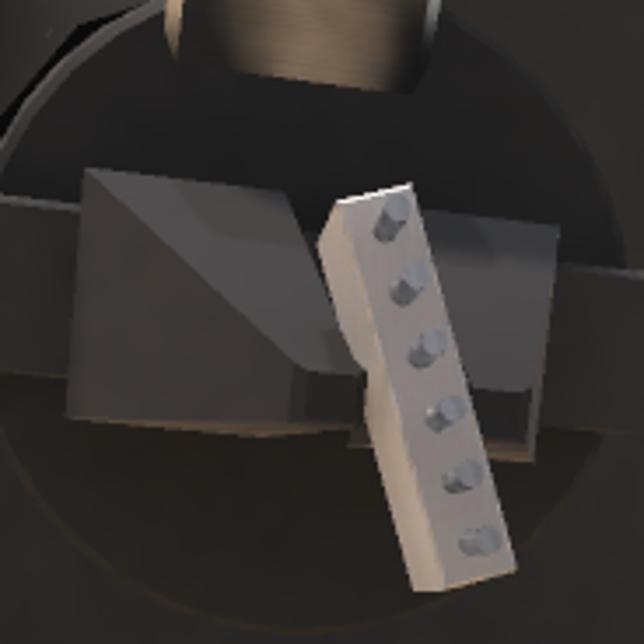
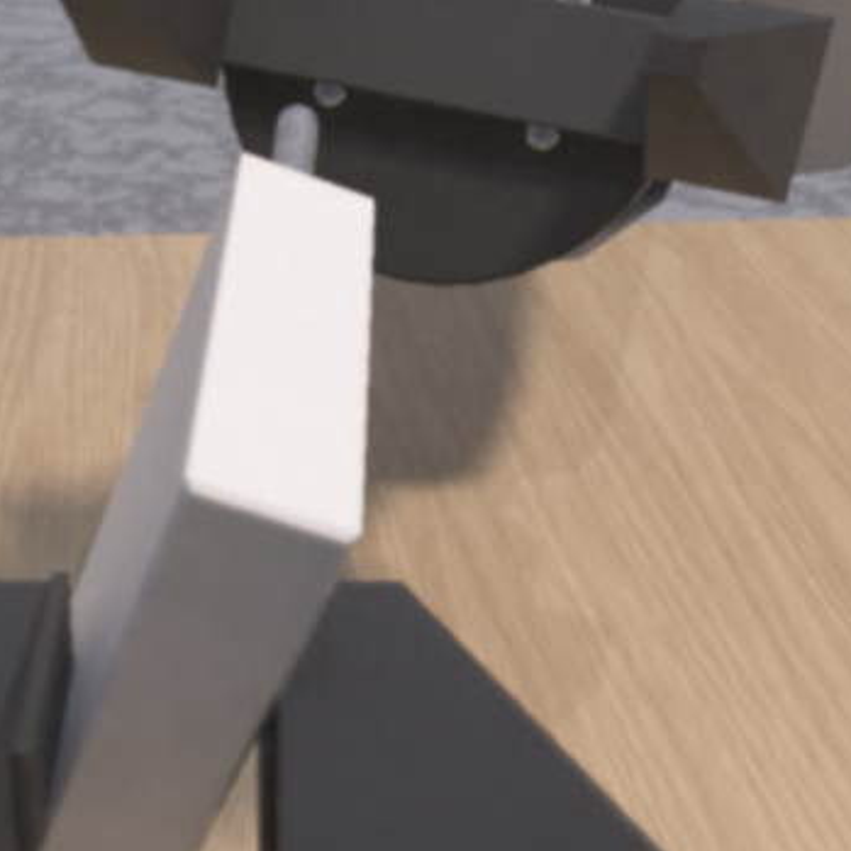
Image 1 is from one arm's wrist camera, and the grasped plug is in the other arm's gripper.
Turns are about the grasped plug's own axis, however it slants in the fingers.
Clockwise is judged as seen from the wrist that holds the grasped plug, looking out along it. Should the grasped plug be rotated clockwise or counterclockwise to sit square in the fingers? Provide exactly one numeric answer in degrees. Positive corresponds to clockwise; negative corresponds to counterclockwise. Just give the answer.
-20
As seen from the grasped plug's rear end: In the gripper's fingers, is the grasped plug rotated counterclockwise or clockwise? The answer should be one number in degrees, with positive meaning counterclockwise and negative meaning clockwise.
-20
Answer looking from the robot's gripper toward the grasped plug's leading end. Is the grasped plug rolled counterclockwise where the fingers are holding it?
no
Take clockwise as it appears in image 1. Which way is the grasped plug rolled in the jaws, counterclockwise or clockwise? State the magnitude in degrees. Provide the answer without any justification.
counterclockwise, 20 degrees
